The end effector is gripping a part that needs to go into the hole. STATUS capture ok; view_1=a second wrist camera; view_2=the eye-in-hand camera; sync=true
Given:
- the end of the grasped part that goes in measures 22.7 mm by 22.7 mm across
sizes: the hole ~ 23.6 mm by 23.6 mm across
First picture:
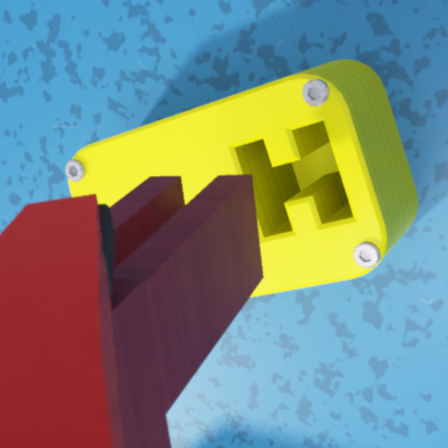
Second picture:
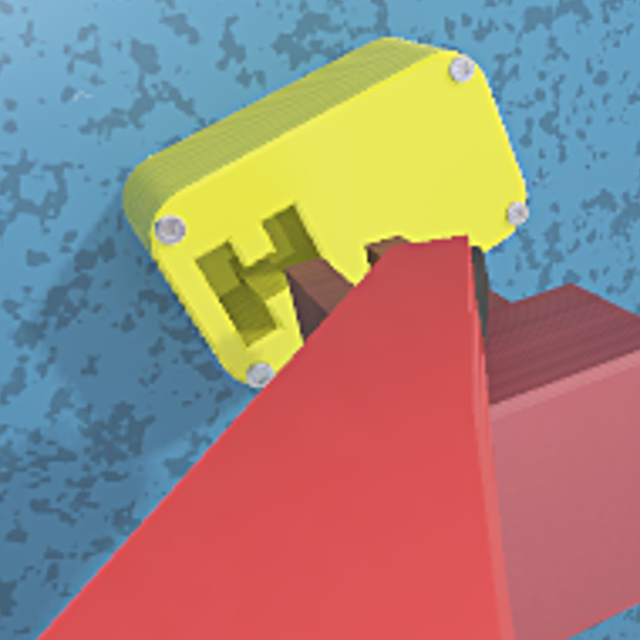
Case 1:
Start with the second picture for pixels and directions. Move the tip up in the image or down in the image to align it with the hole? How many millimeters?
down, 3.2 mm
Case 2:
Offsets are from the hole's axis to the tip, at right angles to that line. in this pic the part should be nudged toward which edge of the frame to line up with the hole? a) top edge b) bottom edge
b
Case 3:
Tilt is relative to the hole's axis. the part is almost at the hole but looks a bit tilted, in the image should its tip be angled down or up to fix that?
its tip should be angled up.
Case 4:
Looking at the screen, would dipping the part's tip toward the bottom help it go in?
No
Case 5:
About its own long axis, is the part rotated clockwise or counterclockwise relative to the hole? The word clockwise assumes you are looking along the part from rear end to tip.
clockwise
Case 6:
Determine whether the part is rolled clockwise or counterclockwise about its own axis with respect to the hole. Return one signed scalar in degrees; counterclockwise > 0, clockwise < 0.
-15
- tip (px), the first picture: (206, 226)
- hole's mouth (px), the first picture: (290, 182)
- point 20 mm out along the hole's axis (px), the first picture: (258, 203)
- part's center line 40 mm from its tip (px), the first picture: (123, 311)
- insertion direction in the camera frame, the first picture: [0.51, -0.26, 0.82]
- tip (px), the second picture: (356, 306)
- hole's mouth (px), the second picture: (271, 277)
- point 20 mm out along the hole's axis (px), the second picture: (302, 309)
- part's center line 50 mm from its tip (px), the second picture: (457, 400)
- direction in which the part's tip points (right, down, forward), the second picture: [-0.44, -0.22, 0.87]
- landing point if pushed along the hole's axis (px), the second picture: (301, 258)
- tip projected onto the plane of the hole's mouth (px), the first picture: (263, 191)
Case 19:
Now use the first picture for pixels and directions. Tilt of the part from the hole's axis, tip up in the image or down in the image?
up
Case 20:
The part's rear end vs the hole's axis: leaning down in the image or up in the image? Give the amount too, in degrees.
down, 5 deg
